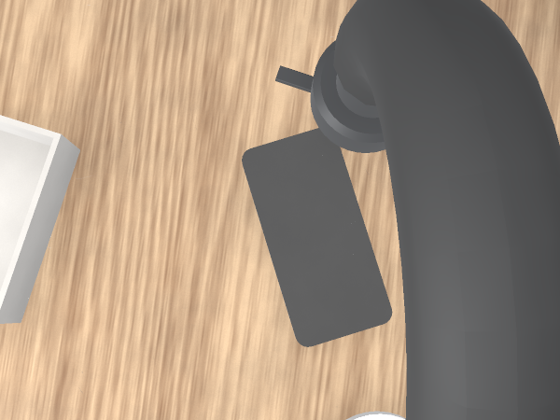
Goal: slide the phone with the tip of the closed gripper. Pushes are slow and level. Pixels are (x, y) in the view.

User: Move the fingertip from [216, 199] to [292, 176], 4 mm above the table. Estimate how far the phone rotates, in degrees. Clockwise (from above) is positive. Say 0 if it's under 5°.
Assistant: 22
